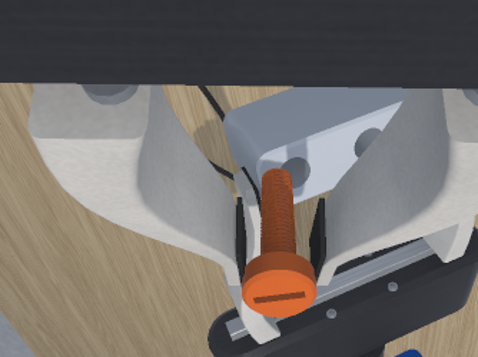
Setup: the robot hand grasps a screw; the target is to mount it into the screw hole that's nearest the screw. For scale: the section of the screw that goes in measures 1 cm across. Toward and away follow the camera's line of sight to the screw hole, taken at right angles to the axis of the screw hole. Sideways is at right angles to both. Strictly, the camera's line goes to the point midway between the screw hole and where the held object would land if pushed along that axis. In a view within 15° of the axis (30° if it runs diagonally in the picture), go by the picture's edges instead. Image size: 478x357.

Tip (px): (276, 180)
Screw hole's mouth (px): (294, 173)
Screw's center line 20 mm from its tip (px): (277, 223)
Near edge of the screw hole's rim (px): (285, 161)
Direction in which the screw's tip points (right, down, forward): [-0.02, -0.76, 0.65]
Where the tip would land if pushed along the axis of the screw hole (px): (274, 176)
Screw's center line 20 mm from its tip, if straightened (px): (301, 211)
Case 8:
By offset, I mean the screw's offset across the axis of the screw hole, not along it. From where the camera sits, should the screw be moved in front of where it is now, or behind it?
behind
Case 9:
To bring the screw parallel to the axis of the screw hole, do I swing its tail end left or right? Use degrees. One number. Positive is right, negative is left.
21.5
